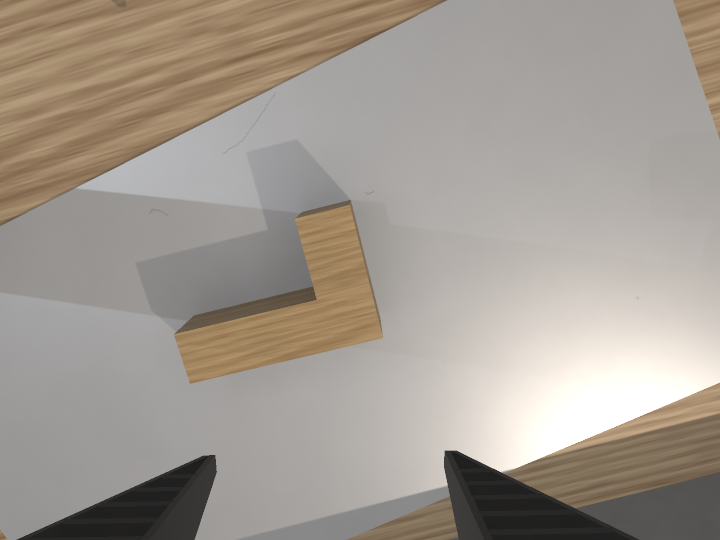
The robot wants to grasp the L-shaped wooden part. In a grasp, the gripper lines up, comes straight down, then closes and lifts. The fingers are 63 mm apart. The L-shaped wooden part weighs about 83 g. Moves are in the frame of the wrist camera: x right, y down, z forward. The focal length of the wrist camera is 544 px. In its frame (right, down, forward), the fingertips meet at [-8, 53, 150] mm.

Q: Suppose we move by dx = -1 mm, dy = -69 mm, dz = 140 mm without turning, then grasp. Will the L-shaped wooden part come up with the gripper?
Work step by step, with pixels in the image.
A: Open fingertips: [282, 241] and [400, 238]
Their height above the table: 12 mm
Way in: clear.
The fingers overlap it by 23 mm from their tips.
Width at the pads: 29 mm
Once gripped, the pads press on it about 10° from head-on.
Weight: about 83 g
Center of mass: [297, 303], 38 mm horizontally from the middle of where it's gripped
The pads can hold that.
Answer: Yes.

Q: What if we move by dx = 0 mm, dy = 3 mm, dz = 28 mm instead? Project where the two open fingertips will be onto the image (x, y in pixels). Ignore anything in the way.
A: [238, 443] and [431, 439]
